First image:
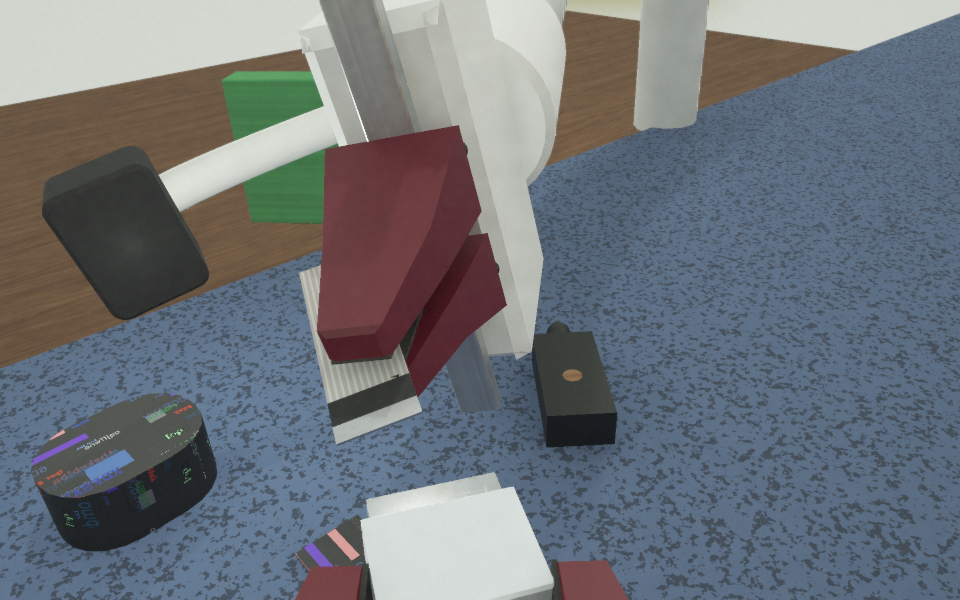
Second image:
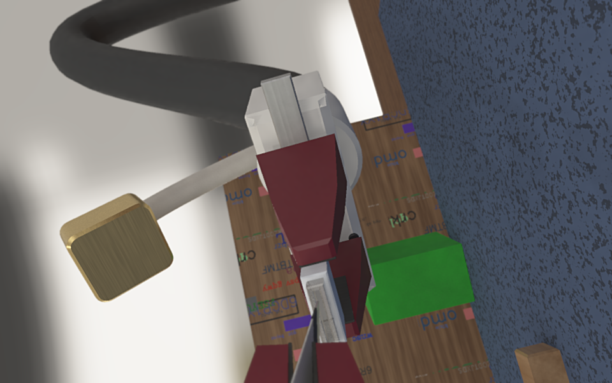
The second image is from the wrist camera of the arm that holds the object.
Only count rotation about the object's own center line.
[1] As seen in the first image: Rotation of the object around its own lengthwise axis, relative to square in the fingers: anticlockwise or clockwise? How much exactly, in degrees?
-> 0°
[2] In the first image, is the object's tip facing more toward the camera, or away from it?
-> Toward
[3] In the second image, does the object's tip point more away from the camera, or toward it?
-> Away
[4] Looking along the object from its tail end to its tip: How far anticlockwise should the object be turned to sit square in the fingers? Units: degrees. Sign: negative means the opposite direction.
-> 0
